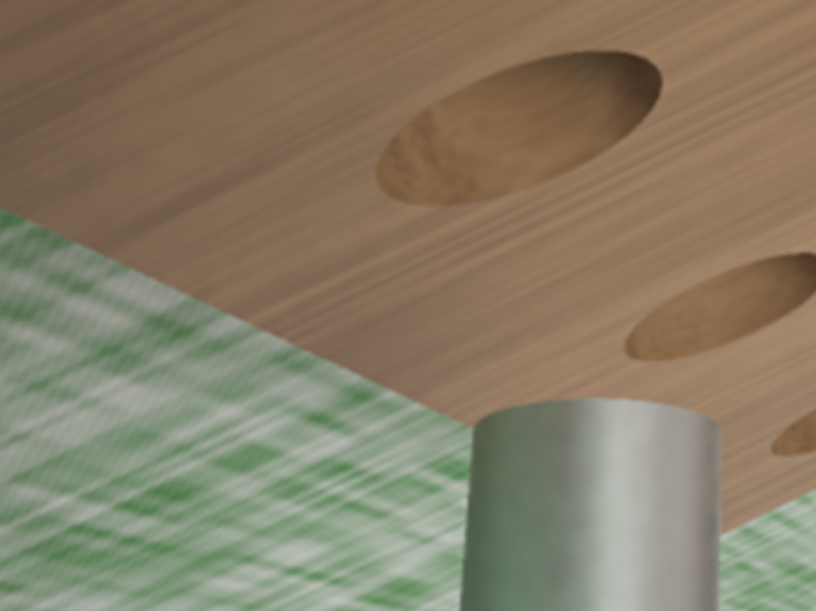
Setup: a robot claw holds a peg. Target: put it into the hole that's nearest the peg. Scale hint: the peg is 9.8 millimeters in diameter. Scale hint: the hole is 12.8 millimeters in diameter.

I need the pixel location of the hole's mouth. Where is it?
(522, 130)
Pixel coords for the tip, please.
(597, 432)
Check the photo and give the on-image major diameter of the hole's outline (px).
303 px
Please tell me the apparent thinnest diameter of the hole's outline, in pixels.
119 px
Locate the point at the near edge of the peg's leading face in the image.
(585, 398)
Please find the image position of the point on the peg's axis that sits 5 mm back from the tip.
(592, 567)
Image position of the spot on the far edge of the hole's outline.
(539, 184)
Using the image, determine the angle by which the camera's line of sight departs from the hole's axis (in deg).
66.6°
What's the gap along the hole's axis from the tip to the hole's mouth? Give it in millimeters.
13 mm
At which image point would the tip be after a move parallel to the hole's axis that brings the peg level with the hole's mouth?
(500, 141)
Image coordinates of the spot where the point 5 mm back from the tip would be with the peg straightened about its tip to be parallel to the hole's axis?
(639, 556)
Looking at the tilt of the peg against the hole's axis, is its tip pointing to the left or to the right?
right
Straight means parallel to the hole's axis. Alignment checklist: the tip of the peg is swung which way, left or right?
right
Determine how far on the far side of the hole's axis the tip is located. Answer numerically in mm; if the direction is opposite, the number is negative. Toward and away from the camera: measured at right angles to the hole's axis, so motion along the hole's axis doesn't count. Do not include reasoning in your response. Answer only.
0
